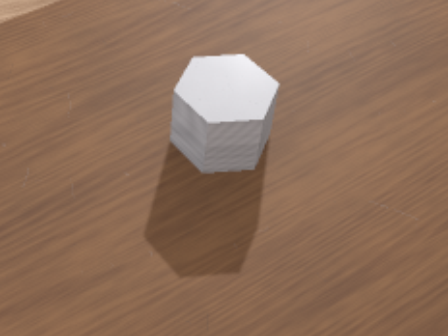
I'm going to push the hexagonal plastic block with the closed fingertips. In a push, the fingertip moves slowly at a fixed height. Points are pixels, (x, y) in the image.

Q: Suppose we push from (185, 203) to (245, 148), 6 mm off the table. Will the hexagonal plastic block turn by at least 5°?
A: Yes
